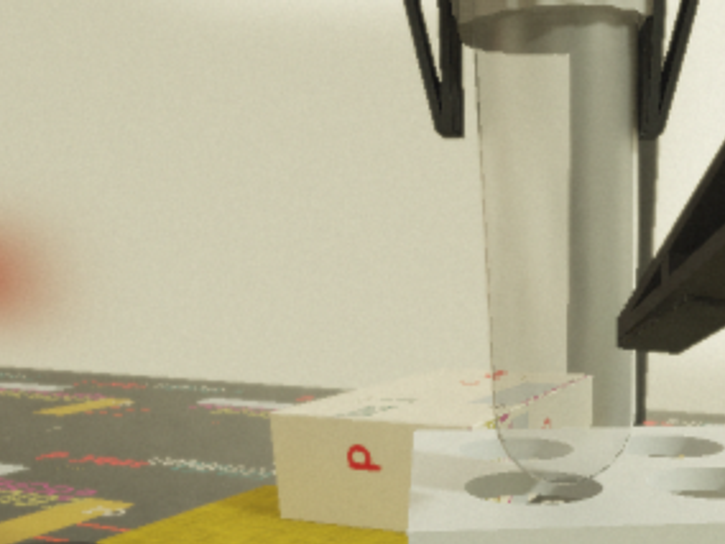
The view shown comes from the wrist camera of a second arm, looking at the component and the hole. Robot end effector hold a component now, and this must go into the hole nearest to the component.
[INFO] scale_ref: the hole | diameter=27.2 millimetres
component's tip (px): (565, 481)
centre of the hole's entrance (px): (533, 486)
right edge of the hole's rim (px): (603, 487)
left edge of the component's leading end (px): (552, 481)
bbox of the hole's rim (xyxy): [464, 470, 603, 504]
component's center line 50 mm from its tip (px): (558, 195)
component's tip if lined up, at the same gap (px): (533, 479)
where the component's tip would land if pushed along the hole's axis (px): (565, 488)
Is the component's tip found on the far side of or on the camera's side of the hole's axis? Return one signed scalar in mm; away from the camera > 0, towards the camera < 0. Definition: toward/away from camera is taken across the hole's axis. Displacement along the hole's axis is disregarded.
-1
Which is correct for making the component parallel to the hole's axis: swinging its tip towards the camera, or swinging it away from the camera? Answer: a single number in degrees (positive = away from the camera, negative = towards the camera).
+0.1
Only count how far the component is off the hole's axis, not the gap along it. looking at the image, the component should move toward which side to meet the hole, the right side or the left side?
the left side
